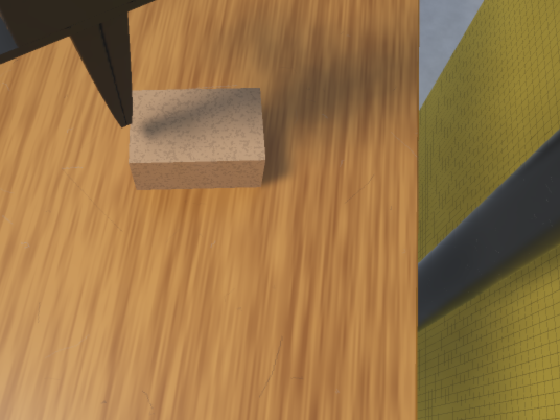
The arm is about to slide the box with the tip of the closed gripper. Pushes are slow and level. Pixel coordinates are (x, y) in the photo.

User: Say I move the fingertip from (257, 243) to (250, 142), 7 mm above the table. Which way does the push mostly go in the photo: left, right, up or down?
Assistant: up

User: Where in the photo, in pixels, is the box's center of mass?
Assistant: (197, 139)

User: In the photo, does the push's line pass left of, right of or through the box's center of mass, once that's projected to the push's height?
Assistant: Right of it

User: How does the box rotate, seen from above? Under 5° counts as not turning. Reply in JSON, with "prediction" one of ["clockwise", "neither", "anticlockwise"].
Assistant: {"prediction": "anticlockwise"}
